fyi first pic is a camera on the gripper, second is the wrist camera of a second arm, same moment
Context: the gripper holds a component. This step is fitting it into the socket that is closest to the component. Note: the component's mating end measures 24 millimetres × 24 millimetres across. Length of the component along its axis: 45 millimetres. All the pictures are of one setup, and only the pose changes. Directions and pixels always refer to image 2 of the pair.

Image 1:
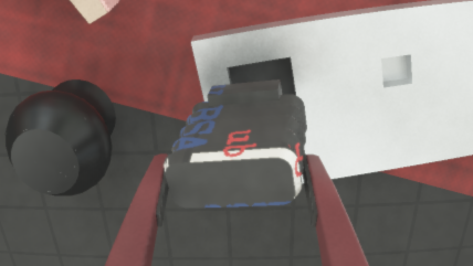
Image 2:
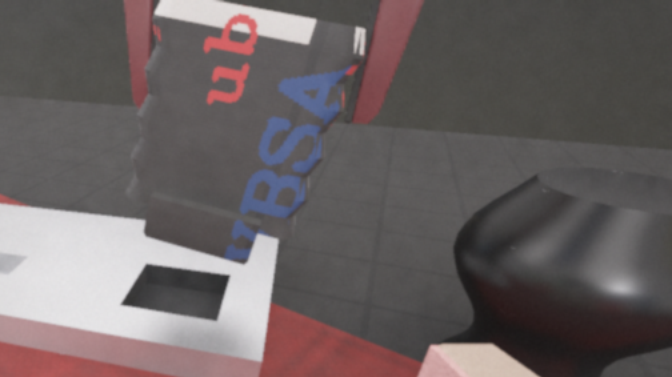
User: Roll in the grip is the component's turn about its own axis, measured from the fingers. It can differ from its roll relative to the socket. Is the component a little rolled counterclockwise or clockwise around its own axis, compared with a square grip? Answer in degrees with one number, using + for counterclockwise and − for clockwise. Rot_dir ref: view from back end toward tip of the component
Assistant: 10

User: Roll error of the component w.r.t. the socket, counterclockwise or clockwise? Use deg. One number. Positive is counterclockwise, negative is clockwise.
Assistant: -1
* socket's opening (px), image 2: (178, 289)

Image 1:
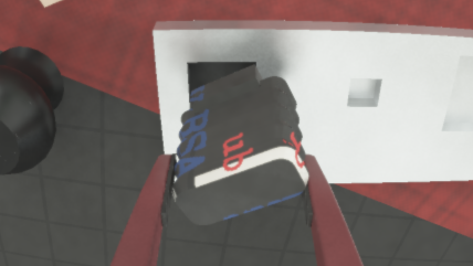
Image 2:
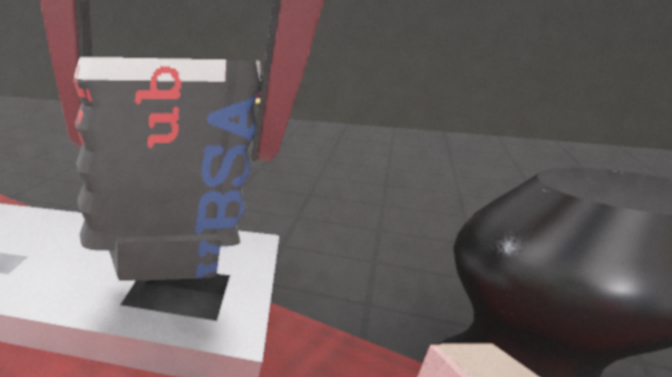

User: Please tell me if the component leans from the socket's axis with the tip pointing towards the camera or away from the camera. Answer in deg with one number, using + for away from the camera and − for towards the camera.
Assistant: -5

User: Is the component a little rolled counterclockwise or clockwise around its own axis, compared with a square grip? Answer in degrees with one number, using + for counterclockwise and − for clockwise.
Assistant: 26

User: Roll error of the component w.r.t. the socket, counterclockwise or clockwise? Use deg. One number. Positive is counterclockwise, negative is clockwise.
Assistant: 26
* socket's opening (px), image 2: (178, 289)

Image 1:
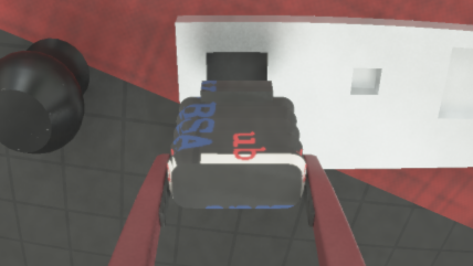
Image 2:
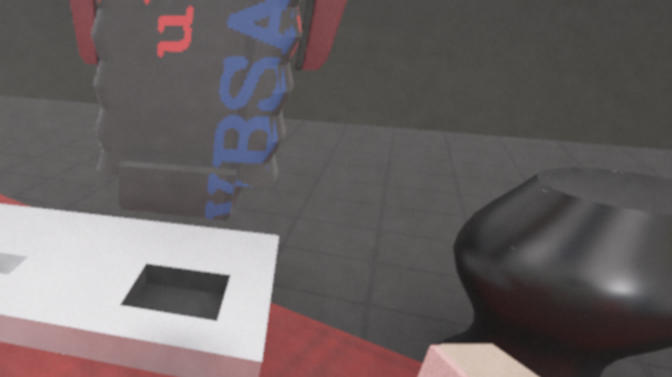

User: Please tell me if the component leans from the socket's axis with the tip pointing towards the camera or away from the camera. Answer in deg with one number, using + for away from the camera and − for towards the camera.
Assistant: 0

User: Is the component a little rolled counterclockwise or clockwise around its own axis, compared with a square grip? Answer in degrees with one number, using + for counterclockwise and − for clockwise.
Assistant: 0

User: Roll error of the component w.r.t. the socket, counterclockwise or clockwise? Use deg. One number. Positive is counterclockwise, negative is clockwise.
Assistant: 0
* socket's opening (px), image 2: (178, 289)

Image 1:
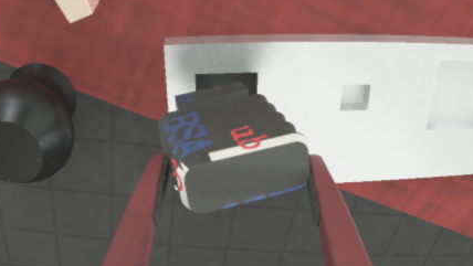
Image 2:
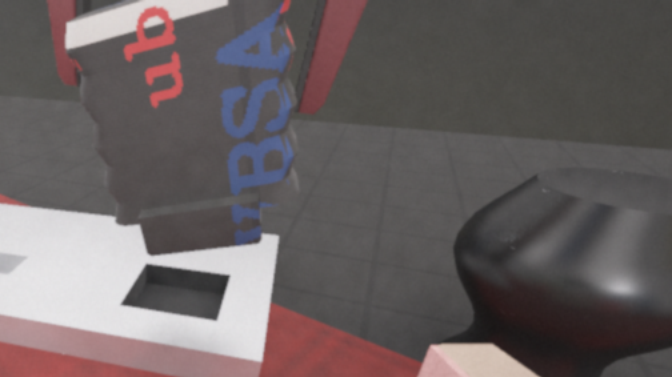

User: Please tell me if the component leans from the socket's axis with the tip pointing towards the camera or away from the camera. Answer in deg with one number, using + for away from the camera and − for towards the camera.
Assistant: 5

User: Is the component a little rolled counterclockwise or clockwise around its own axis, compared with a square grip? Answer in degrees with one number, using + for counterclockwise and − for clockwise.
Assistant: 6

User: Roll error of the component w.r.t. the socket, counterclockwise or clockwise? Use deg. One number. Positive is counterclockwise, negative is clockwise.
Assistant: 5
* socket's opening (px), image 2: (178, 289)

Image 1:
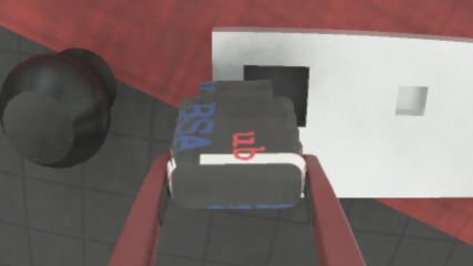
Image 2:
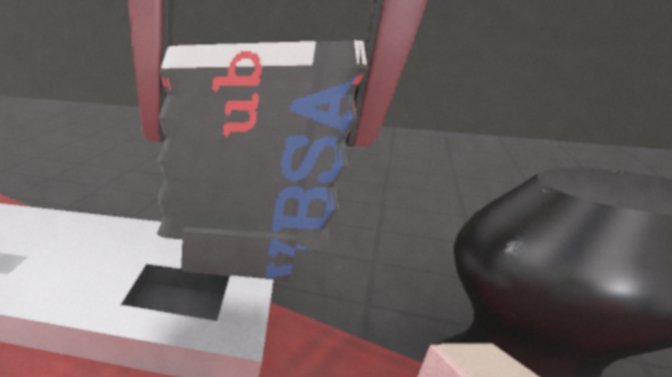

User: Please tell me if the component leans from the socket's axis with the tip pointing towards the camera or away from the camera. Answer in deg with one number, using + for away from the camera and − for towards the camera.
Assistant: -7

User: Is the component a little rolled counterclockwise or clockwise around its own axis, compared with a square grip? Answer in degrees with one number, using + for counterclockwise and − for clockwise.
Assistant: 1

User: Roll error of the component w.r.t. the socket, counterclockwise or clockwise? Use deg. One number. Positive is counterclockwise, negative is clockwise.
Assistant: 1
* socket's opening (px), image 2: (178, 289)
